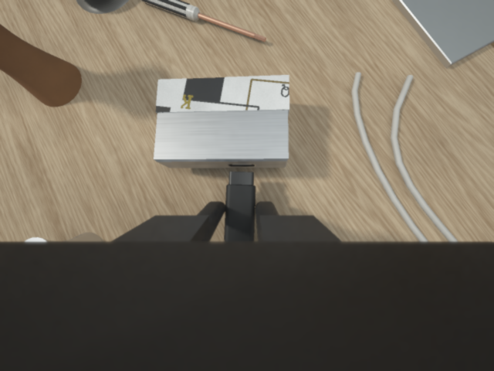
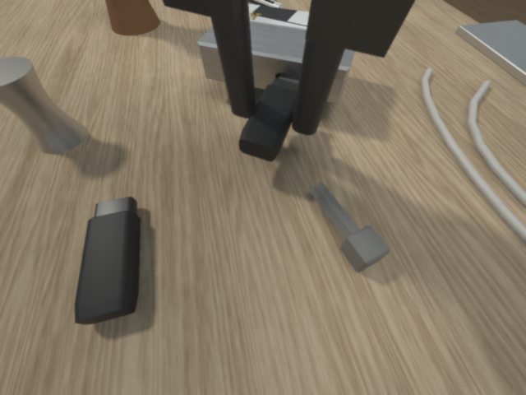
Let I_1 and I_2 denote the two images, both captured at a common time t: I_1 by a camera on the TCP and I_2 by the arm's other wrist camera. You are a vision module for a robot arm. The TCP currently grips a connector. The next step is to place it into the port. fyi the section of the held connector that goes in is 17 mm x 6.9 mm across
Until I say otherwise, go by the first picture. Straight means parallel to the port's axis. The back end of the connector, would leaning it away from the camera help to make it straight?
No
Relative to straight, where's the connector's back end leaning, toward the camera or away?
It's leaning away from the camera.
